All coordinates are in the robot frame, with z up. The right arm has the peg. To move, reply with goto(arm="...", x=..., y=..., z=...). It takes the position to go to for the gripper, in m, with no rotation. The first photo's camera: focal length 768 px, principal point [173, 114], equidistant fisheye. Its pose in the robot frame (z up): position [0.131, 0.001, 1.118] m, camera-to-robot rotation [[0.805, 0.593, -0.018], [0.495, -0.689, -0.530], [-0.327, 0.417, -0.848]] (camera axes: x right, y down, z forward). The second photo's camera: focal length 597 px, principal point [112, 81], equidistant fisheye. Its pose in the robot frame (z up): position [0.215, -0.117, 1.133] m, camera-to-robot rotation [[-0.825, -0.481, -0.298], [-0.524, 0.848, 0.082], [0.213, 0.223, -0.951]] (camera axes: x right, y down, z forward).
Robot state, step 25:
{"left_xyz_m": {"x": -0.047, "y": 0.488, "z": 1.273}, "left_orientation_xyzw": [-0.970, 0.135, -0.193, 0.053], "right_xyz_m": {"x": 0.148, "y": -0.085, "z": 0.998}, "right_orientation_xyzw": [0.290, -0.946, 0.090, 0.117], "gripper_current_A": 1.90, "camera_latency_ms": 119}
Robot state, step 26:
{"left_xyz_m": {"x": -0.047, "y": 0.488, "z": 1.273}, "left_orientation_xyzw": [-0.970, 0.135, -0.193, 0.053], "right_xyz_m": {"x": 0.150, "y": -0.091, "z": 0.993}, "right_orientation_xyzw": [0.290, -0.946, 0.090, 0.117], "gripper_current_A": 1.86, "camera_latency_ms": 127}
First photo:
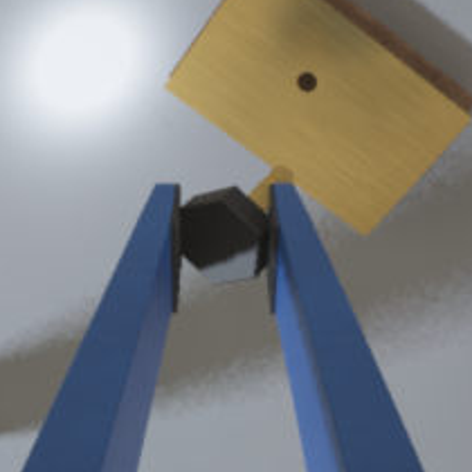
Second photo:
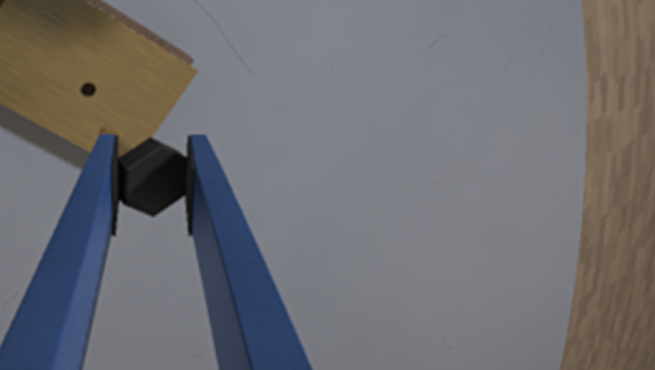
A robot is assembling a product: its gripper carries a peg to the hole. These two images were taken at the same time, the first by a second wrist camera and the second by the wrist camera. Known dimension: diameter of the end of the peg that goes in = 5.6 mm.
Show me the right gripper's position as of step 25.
{"x": 0.148, "y": -0.085, "z": 0.998}

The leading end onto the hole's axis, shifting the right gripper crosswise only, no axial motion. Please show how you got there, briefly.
Now at {"x": 0.150, "y": -0.091, "z": 0.993}
Move by {"x": -0.004, "y": 0.005, "z": -0.001}
x: 0.150 - 0.004 = 0.146
y: -0.091 + 0.005 = -0.086
z: 0.993 - 0.001 = 0.992
Answer: goto(arm="right", x=0.146, y=-0.086, z=0.992)

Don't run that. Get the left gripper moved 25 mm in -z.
goto(arm="left", x=-0.047, y=0.488, z=1.248)
